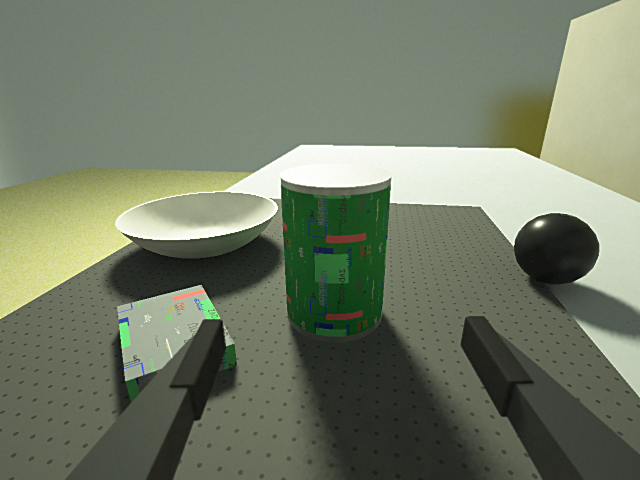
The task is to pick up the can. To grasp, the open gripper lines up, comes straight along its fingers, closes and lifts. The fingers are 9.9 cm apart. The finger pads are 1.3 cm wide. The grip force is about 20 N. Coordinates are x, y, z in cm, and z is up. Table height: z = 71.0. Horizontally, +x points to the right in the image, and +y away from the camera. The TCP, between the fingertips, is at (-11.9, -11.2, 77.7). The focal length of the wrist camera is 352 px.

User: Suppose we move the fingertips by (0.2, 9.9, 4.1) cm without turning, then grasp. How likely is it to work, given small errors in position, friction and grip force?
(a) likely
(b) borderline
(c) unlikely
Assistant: b

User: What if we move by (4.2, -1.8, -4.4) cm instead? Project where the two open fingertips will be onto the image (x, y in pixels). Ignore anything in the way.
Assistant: (326, 446) and (563, 443)

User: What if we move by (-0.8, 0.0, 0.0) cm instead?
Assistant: (205, 334) and (443, 331)

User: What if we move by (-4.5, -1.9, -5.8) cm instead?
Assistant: (124, 471) and (354, 469)

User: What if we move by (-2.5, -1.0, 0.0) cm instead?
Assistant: (153, 351) and (406, 348)

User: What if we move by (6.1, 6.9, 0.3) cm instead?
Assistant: (356, 255) and (522, 254)

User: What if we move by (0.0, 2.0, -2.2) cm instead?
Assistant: (239, 345) and (440, 342)

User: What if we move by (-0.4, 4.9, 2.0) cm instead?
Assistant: (236, 243) and (425, 241)

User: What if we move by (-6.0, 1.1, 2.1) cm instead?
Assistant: (84, 277) and (317, 274)
